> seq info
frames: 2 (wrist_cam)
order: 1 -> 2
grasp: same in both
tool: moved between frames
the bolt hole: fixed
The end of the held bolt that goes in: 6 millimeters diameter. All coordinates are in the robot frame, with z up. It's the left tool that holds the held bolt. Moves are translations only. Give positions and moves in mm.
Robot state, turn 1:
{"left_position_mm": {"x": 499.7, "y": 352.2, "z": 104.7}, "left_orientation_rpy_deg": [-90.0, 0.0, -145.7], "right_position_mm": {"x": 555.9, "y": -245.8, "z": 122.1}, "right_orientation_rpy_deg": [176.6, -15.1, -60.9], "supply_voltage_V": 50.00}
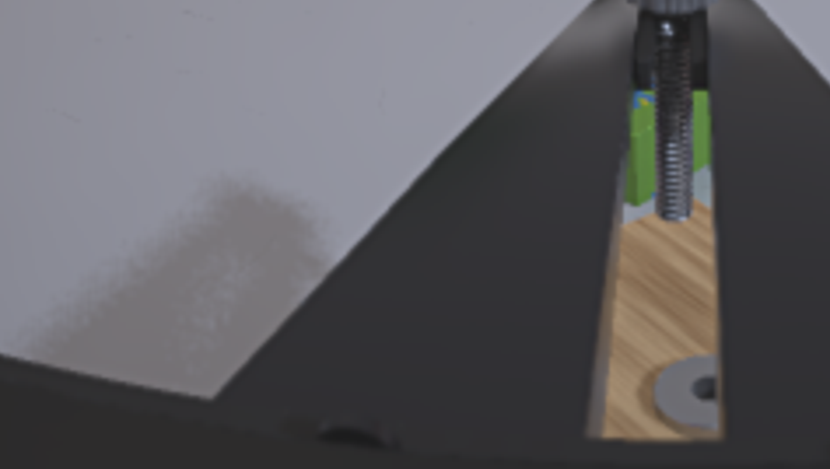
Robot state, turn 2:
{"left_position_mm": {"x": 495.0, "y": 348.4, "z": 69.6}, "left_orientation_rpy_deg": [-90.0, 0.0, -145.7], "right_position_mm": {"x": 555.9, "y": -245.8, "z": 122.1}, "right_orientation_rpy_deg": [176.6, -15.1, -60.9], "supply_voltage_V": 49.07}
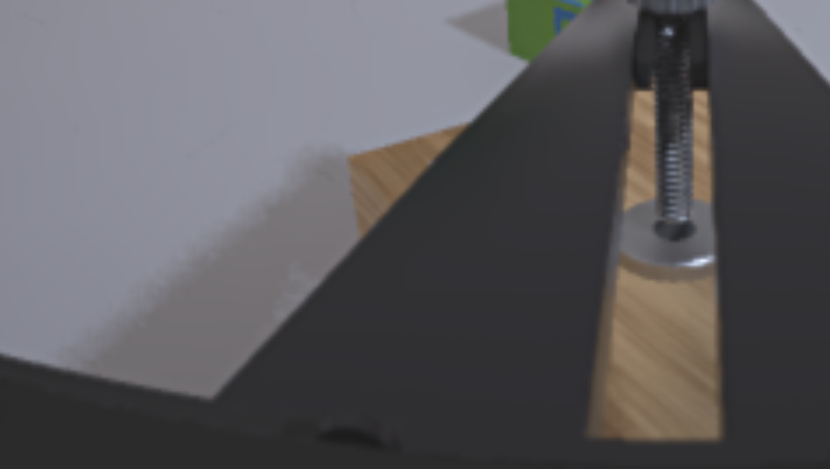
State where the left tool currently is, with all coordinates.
{"x": 495.0, "y": 348.4, "z": 69.6}
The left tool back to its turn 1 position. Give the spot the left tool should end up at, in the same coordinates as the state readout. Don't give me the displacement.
{"x": 499.7, "y": 352.2, "z": 104.7}
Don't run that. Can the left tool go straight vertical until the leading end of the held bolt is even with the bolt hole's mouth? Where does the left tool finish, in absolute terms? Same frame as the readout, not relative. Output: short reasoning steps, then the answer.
Now at {"x": 495.0, "y": 348.4, "z": 69.6}
Move by {"x": 0.0, "y": 0.0, "z": -3.1}
x: 495.0 + 0.0 = 495.0
y: 348.4 + 0.0 = 348.4
z: 69.6 - 3.1 = 66.5
Answer: {"x": 495.0, "y": 348.4, "z": 66.5}
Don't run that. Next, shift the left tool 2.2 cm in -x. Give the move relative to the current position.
{"x": -22.0, "y": 0.0, "z": 0.0}
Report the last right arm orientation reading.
[176.6, -15.1, -60.9]
